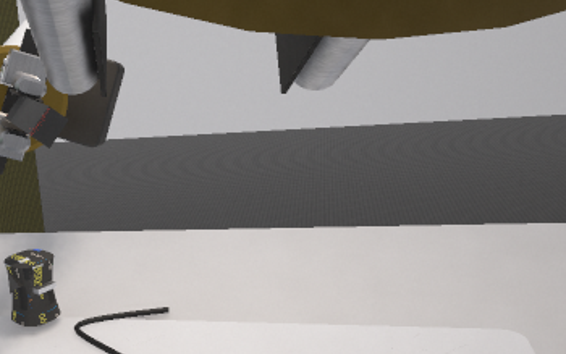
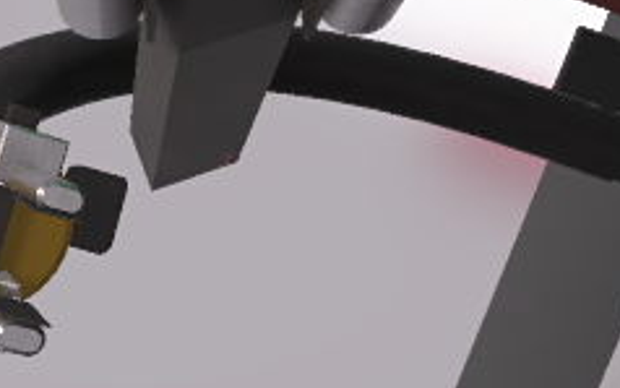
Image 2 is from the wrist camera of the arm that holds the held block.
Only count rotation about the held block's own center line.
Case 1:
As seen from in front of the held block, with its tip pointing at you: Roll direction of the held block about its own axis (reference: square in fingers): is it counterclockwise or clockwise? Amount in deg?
18° clockwise
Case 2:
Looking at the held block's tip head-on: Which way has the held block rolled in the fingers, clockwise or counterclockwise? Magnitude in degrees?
18° clockwise
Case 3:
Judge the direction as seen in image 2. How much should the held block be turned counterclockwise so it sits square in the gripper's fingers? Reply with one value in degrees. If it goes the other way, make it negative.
-18
